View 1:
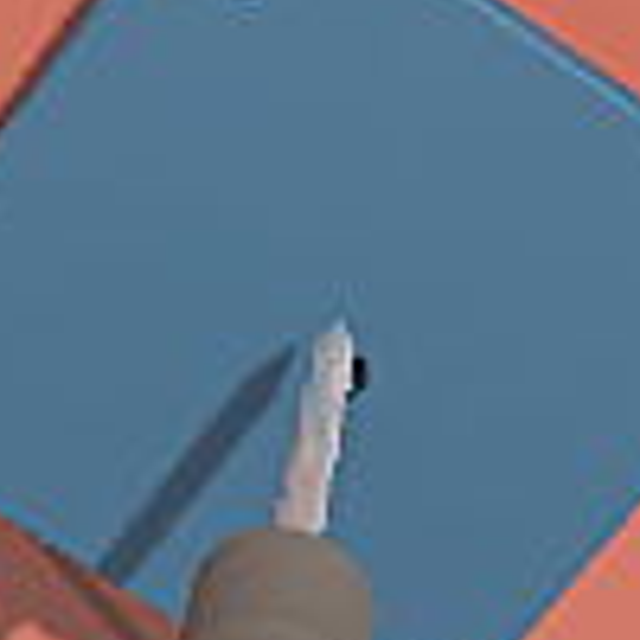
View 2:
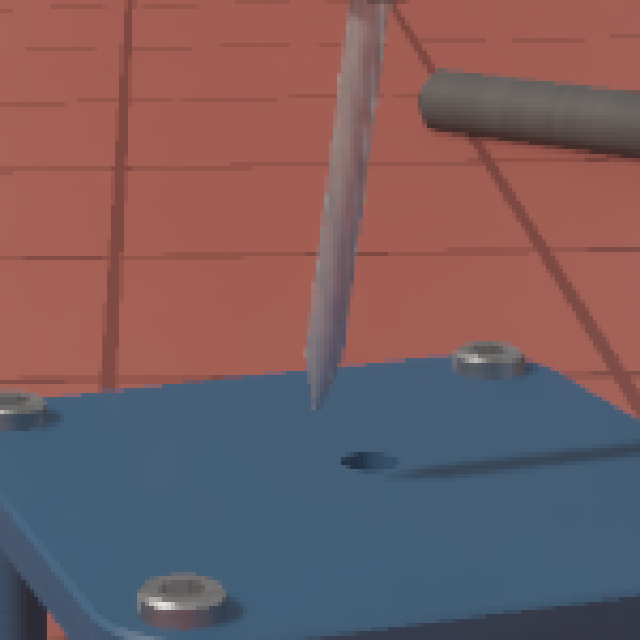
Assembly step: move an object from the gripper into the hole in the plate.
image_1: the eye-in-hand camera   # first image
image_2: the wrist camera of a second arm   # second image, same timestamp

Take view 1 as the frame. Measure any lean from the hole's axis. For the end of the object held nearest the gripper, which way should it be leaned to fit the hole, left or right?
right
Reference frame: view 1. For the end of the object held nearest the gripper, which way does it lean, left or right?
left
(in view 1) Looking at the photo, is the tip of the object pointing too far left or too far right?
It's pointing too far right.
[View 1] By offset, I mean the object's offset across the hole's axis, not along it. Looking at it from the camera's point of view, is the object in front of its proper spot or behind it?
front
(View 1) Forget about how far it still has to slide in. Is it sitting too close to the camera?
Yes
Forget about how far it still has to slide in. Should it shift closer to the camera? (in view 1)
No
